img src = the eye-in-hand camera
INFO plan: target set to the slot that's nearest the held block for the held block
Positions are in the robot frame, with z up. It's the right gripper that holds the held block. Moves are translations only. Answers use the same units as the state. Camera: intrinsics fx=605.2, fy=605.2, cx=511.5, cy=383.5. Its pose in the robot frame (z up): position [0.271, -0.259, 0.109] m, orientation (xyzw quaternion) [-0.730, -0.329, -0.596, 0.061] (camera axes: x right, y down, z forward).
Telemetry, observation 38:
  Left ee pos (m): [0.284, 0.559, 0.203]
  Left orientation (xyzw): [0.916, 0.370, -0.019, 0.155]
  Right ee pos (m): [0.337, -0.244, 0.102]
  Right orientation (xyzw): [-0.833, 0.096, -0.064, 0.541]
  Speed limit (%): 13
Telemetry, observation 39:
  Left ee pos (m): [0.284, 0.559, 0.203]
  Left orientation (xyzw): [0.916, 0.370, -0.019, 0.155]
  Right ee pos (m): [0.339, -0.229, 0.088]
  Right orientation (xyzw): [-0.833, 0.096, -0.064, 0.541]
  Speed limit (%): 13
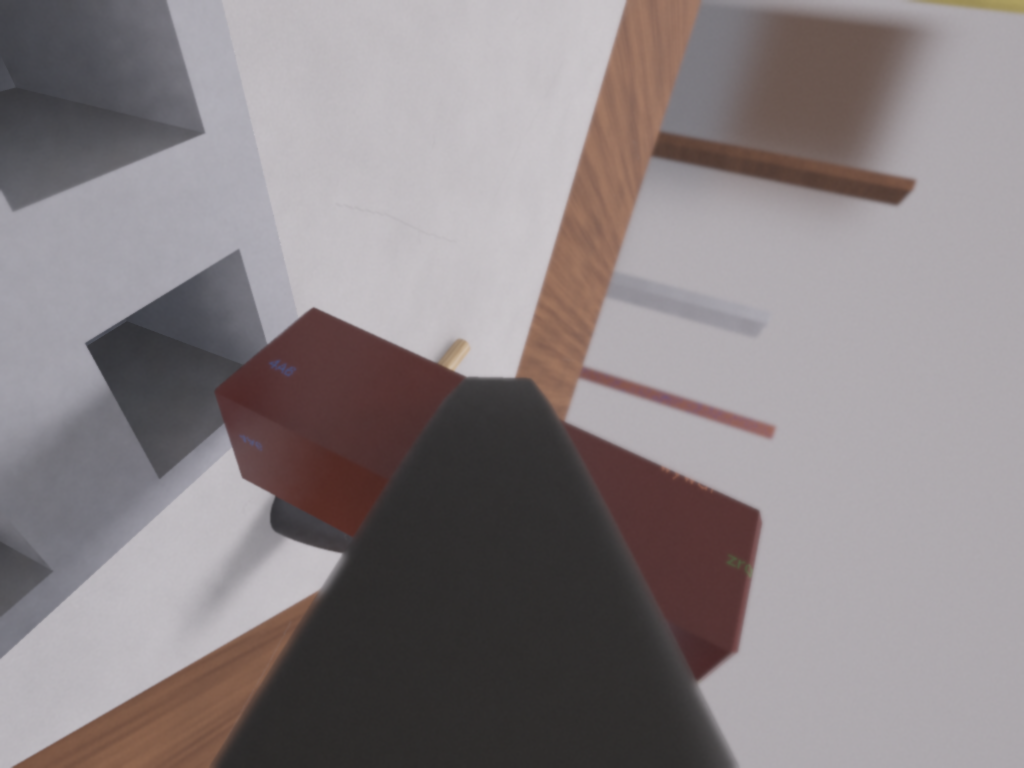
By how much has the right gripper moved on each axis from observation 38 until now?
[0.002, 0.015, -0.014]
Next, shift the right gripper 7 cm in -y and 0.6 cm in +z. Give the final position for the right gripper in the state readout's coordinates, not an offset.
[0.339, -0.299, 0.094]
